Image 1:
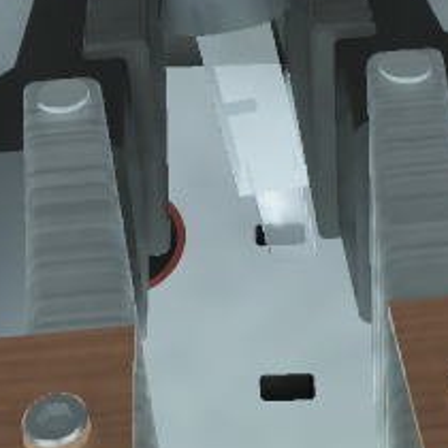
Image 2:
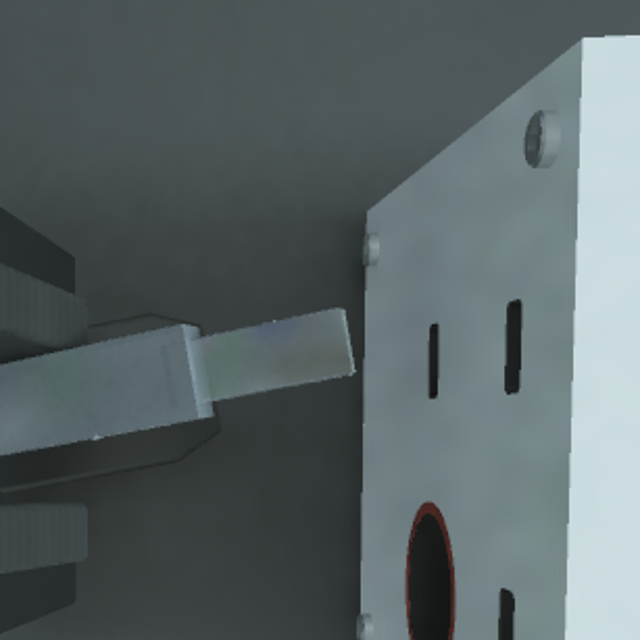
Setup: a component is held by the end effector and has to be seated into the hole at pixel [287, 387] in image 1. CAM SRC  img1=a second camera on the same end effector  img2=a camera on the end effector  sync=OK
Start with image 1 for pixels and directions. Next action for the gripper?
Swing the component's back end 11 deg right and 17 deg towards the camera, pivoting on its leading end. Shift the component 1.1 mm left and 14.1 mm towards the camera. Then slide it straight in.
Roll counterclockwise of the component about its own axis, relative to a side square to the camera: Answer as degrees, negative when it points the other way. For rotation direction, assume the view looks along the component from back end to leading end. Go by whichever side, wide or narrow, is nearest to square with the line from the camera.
-8
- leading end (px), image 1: (294, 255)
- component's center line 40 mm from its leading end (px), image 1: (232, 11)
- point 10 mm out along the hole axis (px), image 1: (287, 353)
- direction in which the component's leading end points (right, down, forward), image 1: [0.21, 0.87, 0.45]
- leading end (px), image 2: (348, 340)
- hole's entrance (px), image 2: (513, 347)
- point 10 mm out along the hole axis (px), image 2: (383, 349)
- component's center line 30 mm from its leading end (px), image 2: (50, 401)
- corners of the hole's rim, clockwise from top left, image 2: (507, 304), (521, 300), (519, 391), (505, 392)
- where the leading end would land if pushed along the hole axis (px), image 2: (461, 338)
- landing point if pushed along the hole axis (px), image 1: (294, 291)
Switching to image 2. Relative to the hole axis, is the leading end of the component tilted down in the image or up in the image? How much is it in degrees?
up, 11 deg
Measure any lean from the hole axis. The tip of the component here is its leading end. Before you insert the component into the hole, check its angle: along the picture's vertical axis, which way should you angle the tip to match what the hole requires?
Down
